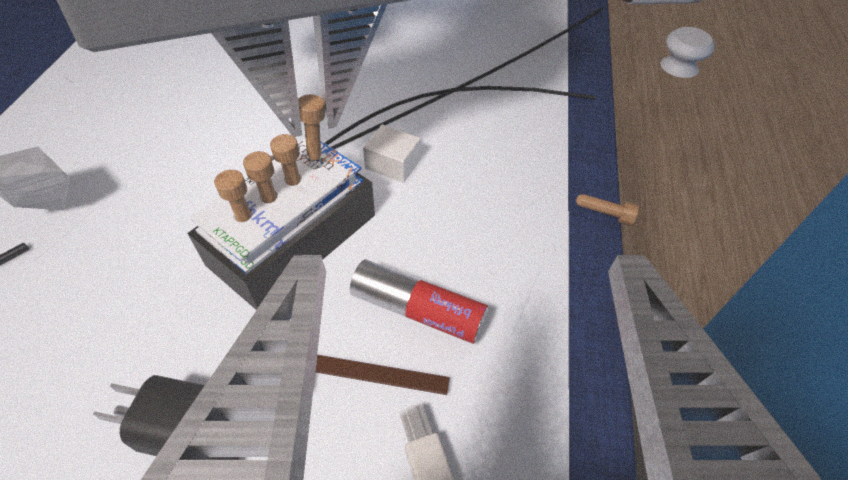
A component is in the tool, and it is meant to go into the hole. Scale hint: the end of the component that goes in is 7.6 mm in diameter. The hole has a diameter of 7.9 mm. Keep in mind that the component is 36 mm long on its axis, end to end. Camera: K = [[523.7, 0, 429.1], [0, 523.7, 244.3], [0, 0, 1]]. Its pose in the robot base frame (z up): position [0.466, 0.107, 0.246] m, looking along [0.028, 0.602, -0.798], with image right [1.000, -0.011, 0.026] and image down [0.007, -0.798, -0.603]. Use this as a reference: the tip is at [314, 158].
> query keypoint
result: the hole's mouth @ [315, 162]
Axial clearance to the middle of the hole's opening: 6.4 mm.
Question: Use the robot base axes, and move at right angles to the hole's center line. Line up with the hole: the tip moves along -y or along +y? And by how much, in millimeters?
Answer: +y, 3.2 mm

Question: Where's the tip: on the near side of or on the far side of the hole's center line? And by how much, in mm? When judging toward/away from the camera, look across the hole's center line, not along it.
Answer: near side, 3.3 mm

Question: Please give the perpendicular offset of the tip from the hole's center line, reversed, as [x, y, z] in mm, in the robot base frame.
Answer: [-0.6, 3.2, 0.0]

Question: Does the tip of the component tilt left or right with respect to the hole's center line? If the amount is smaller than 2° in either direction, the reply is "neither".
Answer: left

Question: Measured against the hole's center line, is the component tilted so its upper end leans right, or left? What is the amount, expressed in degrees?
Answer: right, 5°

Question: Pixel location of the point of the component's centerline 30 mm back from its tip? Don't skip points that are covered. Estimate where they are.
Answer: [311, 112]

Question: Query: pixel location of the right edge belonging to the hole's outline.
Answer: [323, 161]

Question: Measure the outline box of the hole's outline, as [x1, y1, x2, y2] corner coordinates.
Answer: [308, 157, 323, 167]

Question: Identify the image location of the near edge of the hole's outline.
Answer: [316, 167]

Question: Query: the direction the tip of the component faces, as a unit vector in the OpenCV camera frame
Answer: [-0.11, 0.62, 0.77]

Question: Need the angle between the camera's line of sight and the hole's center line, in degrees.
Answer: 47°

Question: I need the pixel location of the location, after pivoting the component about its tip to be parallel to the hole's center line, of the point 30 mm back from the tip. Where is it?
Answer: [305, 113]

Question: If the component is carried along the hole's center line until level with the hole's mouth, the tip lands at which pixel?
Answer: [316, 167]

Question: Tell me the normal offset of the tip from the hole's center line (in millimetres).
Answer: 3.3 mm
